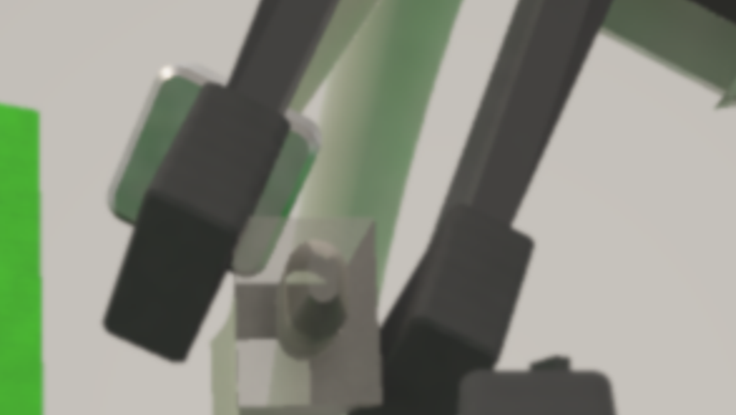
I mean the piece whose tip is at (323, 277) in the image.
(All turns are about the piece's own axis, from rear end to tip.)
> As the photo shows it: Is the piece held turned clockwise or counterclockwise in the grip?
counterclockwise
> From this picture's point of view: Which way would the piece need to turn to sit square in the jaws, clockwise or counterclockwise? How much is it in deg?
clockwise, 26 degrees
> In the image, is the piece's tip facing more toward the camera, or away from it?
toward
